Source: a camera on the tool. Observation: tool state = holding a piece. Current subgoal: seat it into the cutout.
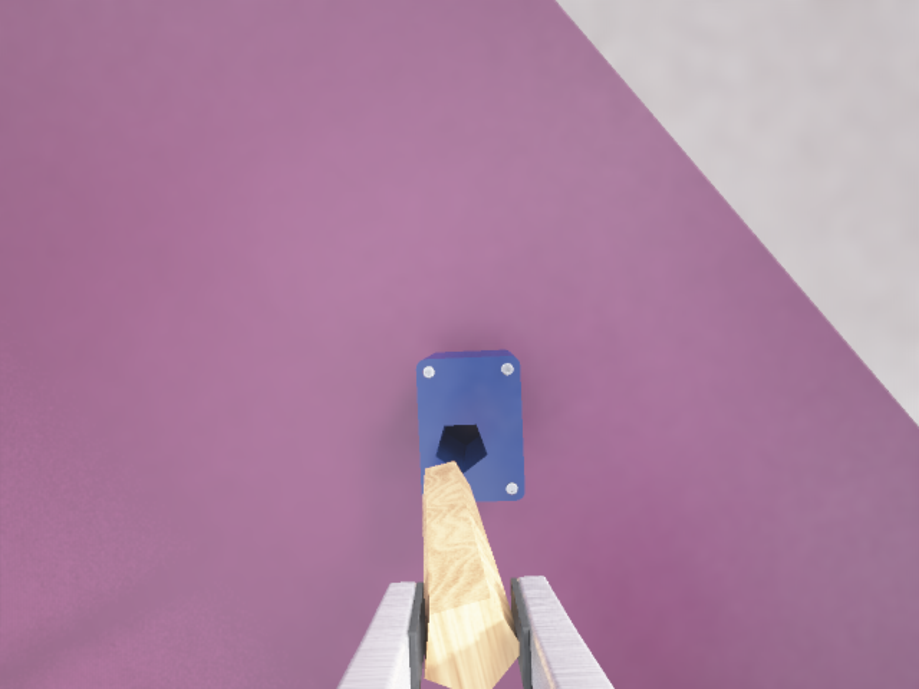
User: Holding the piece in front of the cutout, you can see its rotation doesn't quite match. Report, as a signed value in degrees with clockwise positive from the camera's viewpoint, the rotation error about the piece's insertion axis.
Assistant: -11 degrees

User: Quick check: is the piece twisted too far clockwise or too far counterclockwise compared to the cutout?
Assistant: counterclockwise

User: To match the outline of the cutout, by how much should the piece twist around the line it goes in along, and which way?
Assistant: Clockwise, 11°.

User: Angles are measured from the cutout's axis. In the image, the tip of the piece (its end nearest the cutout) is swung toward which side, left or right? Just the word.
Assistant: left

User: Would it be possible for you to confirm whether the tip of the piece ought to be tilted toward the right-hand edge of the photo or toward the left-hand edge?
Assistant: It ought to be tilted toward the right-hand edge.

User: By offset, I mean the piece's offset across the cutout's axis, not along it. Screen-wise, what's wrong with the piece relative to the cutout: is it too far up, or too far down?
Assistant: It's too far down on the screen.

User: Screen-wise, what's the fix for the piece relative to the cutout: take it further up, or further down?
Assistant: Take it further up on the screen.

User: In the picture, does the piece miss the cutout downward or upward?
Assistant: It misses downward in the picture.

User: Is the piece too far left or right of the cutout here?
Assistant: left
